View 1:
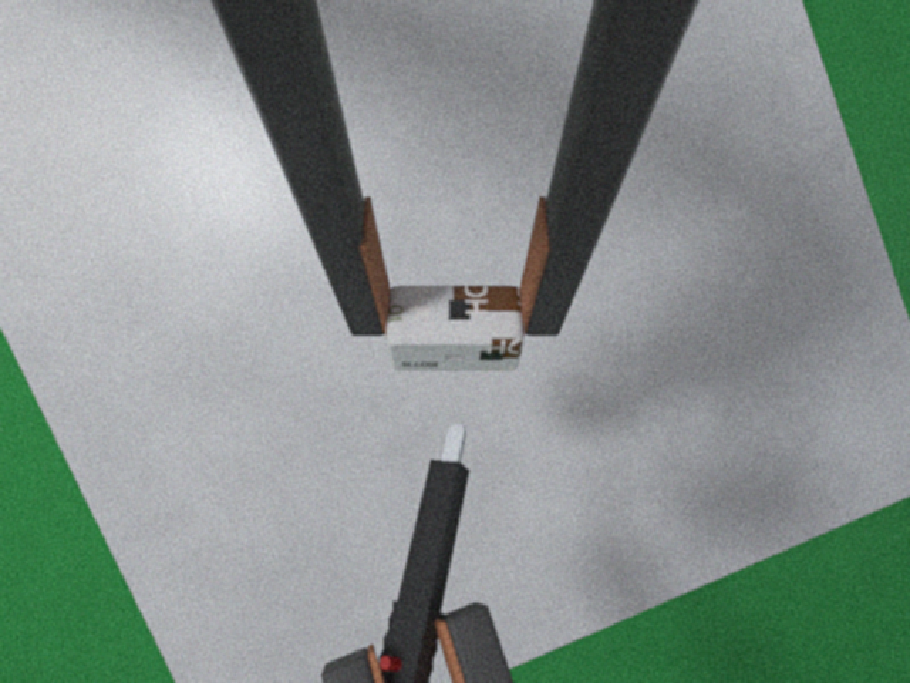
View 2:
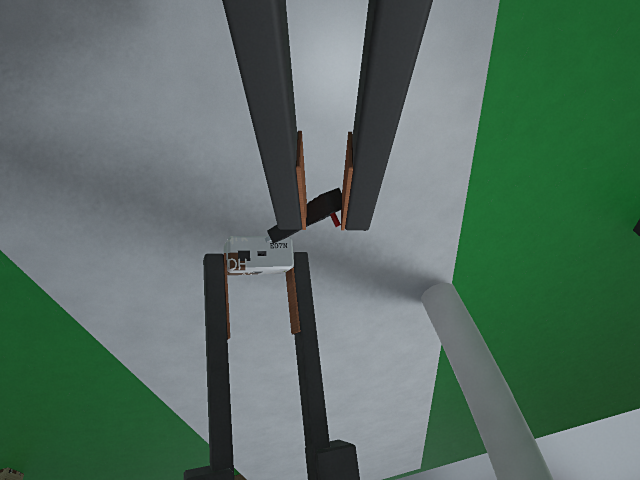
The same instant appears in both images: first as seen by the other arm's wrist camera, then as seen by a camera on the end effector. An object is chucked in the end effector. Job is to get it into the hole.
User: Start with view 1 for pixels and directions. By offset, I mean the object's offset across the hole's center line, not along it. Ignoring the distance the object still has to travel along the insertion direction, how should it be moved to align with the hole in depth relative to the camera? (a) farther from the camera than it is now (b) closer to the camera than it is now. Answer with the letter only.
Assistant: b
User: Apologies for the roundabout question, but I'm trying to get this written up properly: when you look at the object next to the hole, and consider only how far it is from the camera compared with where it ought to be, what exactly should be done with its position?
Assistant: Move it closer to the camera
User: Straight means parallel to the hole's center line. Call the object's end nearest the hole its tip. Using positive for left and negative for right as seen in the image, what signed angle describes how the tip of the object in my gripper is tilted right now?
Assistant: -12°
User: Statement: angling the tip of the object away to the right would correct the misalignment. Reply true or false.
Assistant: false
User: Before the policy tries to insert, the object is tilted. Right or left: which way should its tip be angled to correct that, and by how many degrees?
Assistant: Left, 12 degrees
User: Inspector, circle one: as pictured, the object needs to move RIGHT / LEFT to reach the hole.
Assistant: Left
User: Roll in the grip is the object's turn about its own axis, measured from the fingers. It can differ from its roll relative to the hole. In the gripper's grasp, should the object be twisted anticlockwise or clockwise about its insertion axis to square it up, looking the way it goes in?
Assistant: Clockwise
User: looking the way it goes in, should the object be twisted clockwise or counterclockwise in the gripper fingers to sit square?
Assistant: clockwise
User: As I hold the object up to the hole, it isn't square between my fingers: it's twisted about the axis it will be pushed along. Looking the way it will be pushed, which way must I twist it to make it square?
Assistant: Clockwise
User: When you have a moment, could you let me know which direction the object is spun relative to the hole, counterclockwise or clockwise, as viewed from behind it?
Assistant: Counterclockwise
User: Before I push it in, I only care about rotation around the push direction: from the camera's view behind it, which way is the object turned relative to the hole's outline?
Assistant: Counterclockwise
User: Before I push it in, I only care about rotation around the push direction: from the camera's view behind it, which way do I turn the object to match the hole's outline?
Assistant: Clockwise
